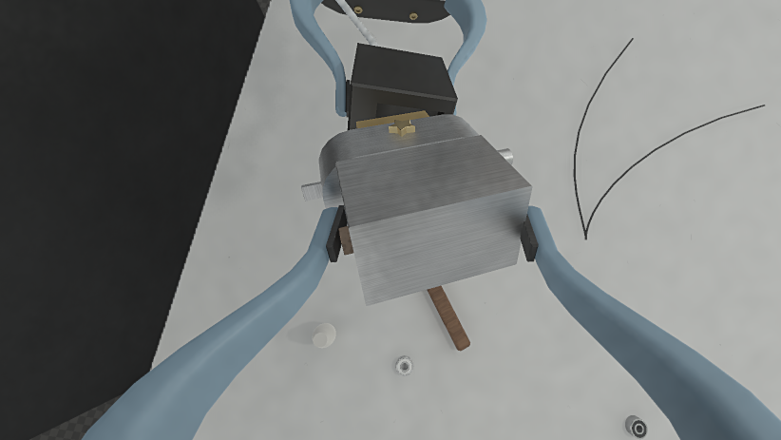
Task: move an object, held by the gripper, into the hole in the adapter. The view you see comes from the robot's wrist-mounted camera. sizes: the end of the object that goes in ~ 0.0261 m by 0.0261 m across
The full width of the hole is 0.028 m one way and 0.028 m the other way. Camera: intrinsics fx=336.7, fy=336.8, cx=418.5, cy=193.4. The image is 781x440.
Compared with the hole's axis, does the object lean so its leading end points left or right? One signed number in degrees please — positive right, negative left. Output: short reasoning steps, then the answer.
Leading end at (393, 145)
50 mm back along its center line: (434, 227)
If it were straight, that would be at (397, 241)
The difference has a component of 37.8 px right
At about 3.53 px/mm, that's 37.8 / 3.53 = 10.7 mm
Its rear end leans asin(10.7 / 50) = 12° that way, so its leading end points left
=> -12
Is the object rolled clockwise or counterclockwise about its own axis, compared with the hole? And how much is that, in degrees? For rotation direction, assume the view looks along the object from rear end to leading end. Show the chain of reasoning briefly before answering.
Across its leading end, its midline runs from (362, 151) to (423, 140)
Matched to the hole, that would run from (362, 144) to (422, 146)
So it's rolled about 13° counterclockwise
=> Counterclockwise, 13 deg
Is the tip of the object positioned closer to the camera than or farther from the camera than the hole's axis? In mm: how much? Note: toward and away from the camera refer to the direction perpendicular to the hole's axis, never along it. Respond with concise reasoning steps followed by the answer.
Leading end at (393, 145), hole at (405, 137)
Gap along the axis ≈ 13.2 mm
Pushed straight in, it lands at (392, 128)
Its miss has a component of 9.4 px closer to the camera
Scale that way ≈ 2.03 px/mm
Offset = 9.4 / 2.03 = 4.6 mm
=> Closer, 4.6 mm
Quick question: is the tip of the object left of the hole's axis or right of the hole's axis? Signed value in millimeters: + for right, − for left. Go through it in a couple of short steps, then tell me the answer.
Leading end at (393, 145), hole at (405, 137)
Gap along the axis ≈ 13.2 mm
Pushed straight in, it lands at (392, 128)
Its miss has a component of 12.7 px left
Scale that way ≈ 2.32 px/mm
Offset = 12.7 / 2.32 = 5.5 mm
=> -5.5
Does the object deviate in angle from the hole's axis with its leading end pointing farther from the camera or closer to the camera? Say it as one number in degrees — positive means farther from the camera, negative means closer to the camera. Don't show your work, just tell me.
4
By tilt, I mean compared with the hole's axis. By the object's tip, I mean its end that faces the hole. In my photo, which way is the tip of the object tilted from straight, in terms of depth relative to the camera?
Away from the camera
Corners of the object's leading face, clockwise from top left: (357, 121), (422, 111), (424, 166), (366, 177)
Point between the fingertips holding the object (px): (430, 212)
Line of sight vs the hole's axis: 31 deg
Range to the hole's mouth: 14.9 cm
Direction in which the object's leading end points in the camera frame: [-0.29, -0.57, 0.77]
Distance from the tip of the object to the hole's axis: 7.2 mm
